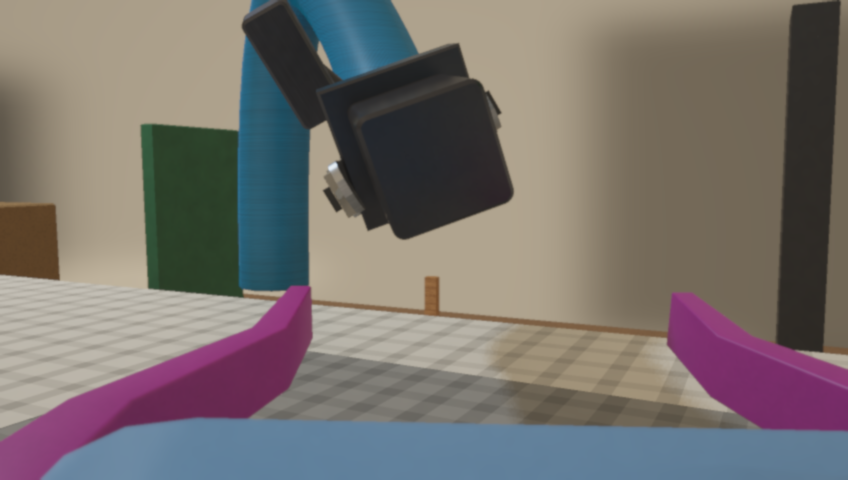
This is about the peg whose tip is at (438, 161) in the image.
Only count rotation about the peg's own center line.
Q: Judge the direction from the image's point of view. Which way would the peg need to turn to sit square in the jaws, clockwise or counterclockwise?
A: counterclockwise
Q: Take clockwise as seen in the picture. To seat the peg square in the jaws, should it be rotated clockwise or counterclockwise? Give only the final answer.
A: counterclockwise
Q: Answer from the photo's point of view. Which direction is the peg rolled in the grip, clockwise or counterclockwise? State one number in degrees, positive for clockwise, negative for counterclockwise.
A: +12
